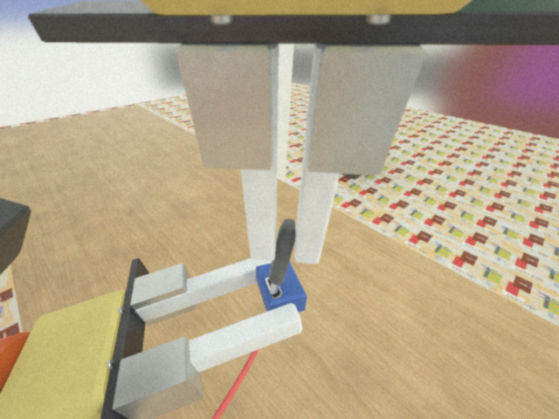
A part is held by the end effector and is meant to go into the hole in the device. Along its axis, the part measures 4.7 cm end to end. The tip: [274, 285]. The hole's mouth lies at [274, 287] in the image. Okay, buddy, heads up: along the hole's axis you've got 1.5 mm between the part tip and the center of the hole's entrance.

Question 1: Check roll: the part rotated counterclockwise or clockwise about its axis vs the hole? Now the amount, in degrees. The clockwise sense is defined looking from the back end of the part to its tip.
Clockwise, 22°
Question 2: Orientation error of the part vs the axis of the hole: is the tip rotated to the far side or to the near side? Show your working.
Tip at [274, 285]
30 mm back along its center line: [283, 248]
If it were straight, that would be at [274, 250]
The difference has a component of 2.9 px to the far side
At about 1.24 px/mm, that's 2.9 / 1.24 = 2.3 mm
Its back end leans asin(2.3 / 30) = 4° that way, so its tip points to the near side
Answer: Near side
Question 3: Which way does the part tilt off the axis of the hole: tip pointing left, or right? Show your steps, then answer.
Tip at [274, 285]
30 mm back along its center line: [283, 248]
If it were straight, that would be at [274, 250]
The difference has a component of 8.6 px right
At about 1.79 px/mm, that's 8.6 / 1.79 = 4.8 mm
Its back end leans asin(4.8 / 30) = 9° that way, so its tip points left
Answer: Left
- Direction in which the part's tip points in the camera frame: [-0.16, 0.85, 0.50]
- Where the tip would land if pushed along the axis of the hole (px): [274, 287]
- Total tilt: 10°
